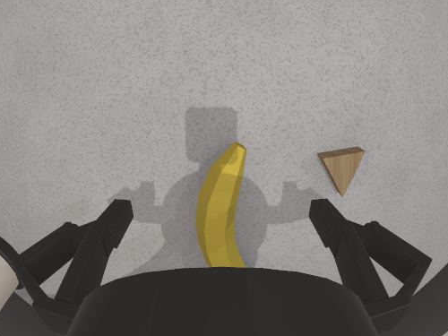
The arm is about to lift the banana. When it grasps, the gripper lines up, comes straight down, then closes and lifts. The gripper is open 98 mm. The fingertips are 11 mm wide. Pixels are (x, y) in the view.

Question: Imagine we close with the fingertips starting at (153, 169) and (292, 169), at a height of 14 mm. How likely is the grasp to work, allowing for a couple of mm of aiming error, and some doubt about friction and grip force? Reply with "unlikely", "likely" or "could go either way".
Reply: could go either way
